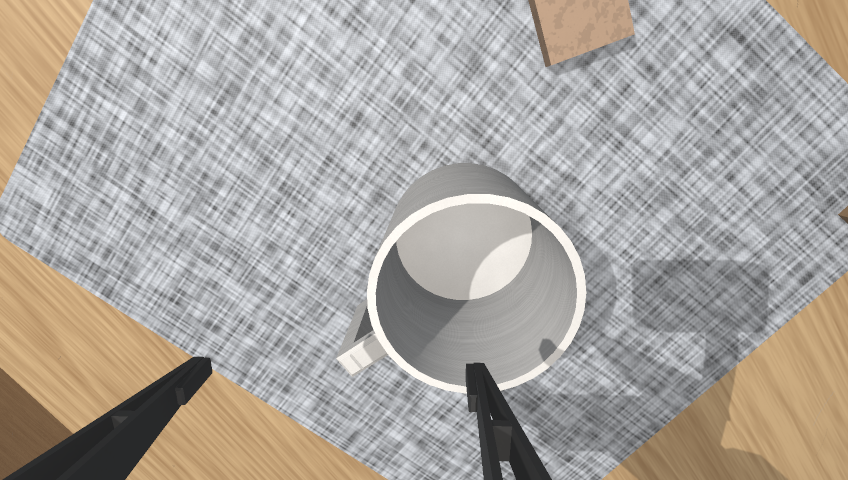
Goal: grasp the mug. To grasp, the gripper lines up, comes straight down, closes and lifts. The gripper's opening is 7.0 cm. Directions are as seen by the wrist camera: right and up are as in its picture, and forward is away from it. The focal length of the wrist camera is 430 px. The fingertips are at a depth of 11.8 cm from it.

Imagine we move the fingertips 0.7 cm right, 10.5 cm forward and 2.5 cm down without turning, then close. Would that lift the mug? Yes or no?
No

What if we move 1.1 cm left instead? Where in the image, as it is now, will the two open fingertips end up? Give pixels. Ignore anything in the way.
(174, 366) and (426, 371)

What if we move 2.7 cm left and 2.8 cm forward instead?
(174, 341) and (378, 345)

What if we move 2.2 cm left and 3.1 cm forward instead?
(192, 338) and (391, 342)
